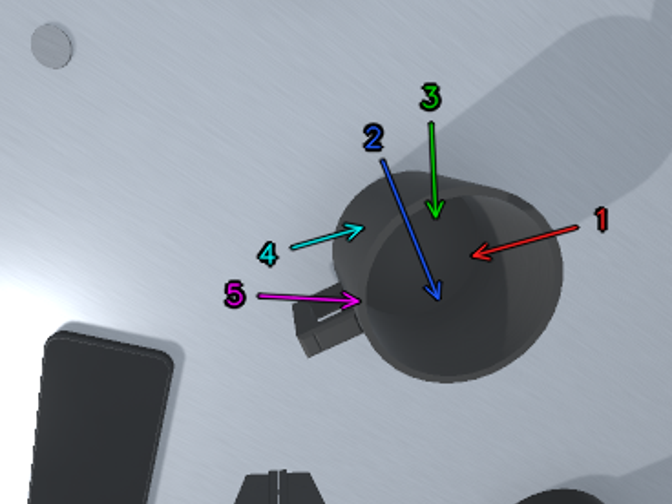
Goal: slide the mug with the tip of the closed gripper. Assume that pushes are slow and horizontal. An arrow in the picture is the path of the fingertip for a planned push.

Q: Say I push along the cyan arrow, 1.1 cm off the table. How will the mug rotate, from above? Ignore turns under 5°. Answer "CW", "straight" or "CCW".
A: CW
